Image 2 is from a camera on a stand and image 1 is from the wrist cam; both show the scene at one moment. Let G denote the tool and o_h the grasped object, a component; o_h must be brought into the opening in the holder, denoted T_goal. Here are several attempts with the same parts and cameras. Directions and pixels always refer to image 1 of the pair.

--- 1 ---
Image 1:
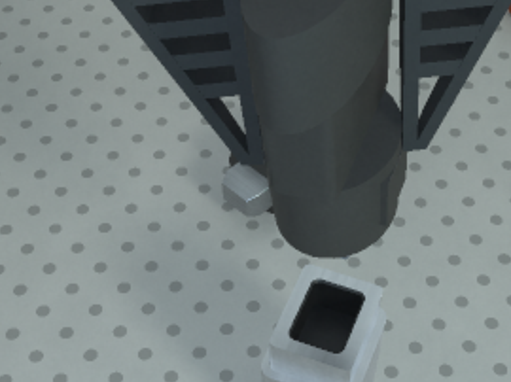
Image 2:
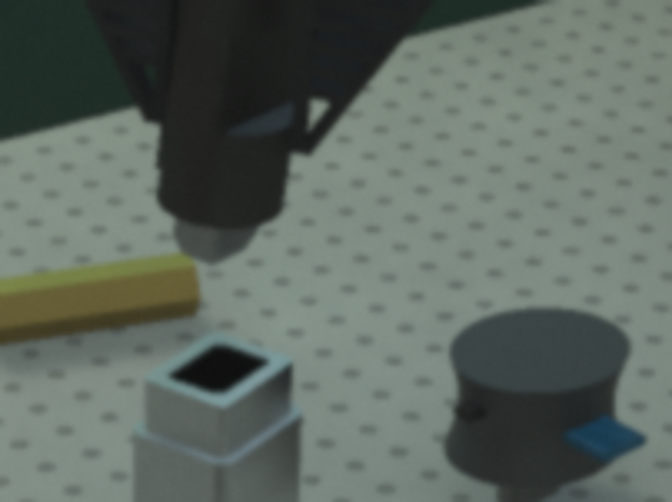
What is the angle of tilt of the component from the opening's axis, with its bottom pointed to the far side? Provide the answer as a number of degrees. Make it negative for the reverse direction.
4

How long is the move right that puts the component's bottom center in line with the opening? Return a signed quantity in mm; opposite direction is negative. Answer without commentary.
-0.7

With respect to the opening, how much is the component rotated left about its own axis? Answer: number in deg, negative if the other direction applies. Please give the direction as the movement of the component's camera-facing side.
0

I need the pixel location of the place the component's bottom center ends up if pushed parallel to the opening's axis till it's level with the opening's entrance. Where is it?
[331, 306]

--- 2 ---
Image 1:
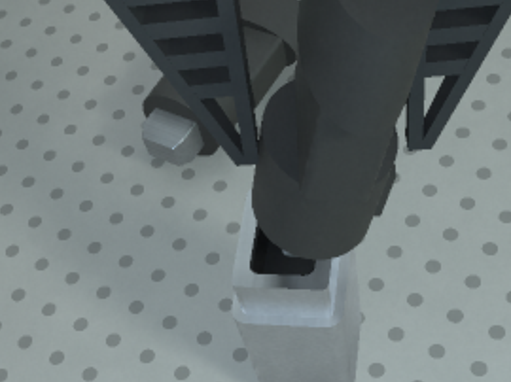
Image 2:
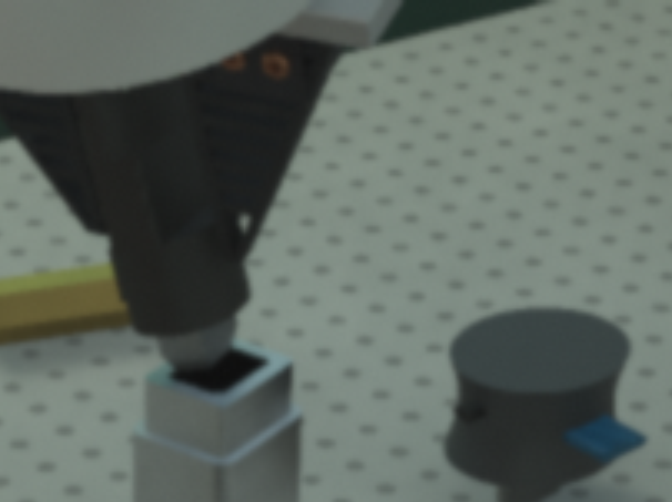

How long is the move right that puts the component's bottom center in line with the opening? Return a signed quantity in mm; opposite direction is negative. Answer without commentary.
-3.3

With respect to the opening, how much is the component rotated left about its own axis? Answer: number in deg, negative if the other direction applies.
-9

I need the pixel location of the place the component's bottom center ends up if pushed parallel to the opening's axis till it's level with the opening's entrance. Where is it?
[304, 238]

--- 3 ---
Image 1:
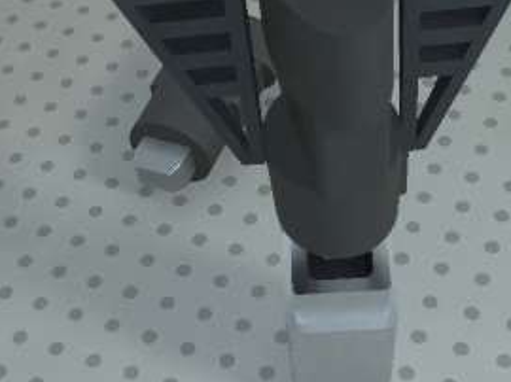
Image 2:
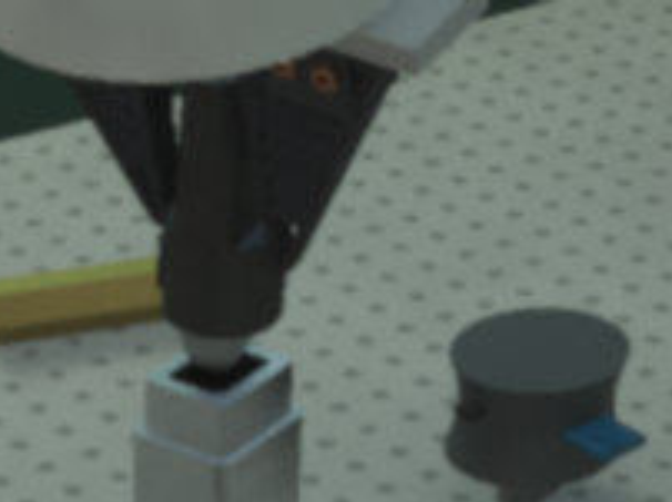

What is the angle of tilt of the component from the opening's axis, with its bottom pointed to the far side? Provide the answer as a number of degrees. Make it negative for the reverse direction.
1

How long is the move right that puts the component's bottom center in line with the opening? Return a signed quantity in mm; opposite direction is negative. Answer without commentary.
0.0

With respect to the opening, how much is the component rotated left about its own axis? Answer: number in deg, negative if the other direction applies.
-13

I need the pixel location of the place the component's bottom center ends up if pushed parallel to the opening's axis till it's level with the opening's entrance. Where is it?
[338, 242]

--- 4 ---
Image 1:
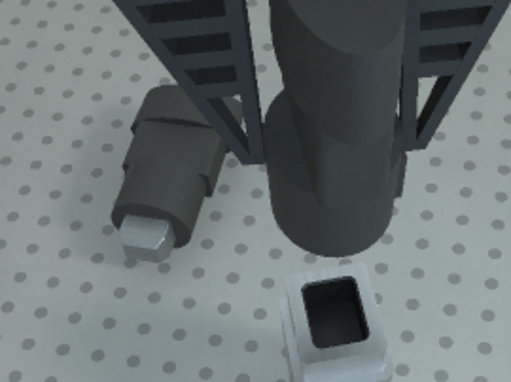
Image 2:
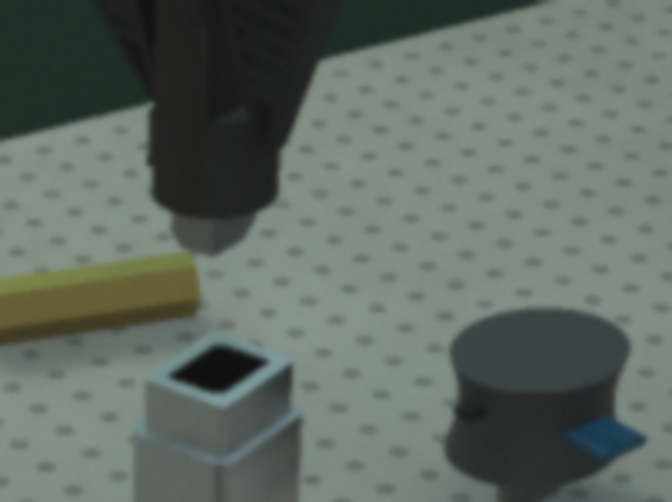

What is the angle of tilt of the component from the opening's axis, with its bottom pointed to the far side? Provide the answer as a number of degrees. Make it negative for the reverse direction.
3

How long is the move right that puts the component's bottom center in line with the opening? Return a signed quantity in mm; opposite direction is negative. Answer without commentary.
0.5

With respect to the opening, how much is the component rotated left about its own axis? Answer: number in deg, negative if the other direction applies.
-2

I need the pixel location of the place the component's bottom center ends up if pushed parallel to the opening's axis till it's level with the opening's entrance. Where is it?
[332, 300]

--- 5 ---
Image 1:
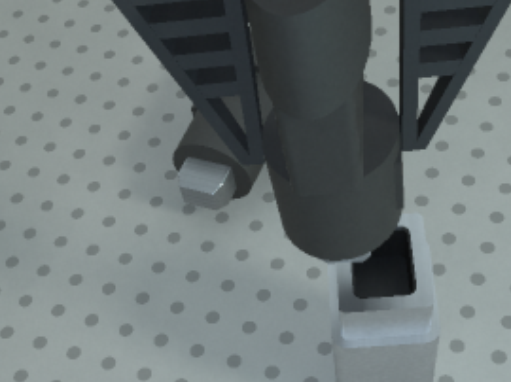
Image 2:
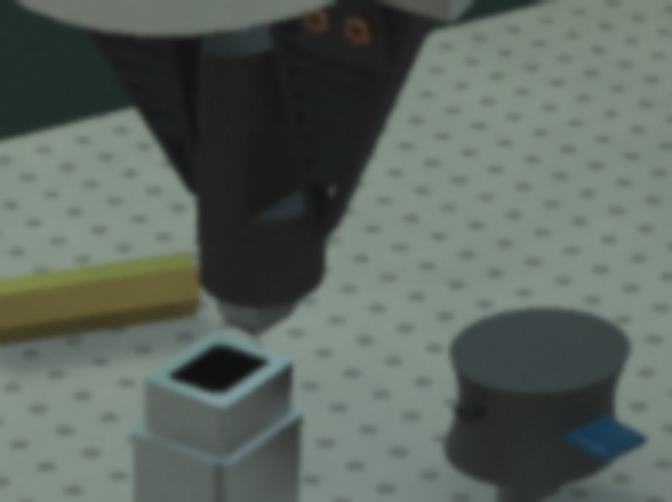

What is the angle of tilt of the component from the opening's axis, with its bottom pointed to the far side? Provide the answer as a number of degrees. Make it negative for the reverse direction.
-3

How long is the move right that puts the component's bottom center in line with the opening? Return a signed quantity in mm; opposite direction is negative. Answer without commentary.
6.7

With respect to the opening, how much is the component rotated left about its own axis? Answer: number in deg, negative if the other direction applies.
4

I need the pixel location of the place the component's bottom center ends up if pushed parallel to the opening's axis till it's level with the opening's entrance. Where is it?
[348, 274]

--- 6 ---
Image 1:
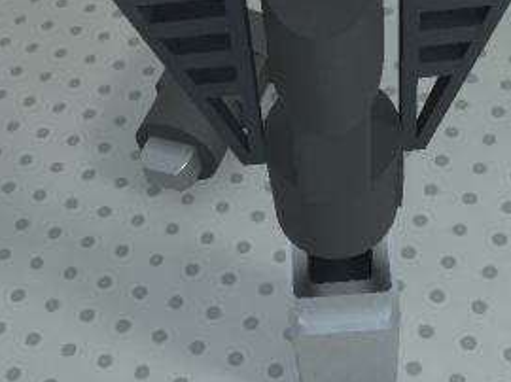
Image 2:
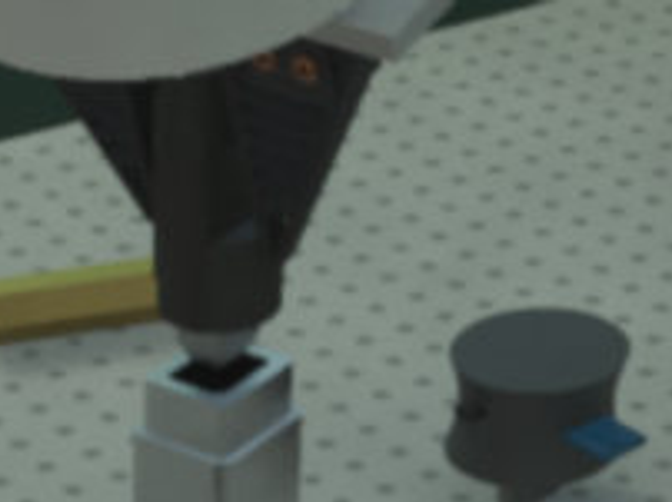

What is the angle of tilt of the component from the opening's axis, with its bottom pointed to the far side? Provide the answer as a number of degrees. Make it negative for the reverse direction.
0

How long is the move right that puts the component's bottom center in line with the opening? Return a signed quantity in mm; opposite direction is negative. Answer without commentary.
0.0

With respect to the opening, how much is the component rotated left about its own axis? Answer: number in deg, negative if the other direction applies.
0

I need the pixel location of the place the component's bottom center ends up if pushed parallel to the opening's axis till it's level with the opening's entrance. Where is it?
[339, 244]
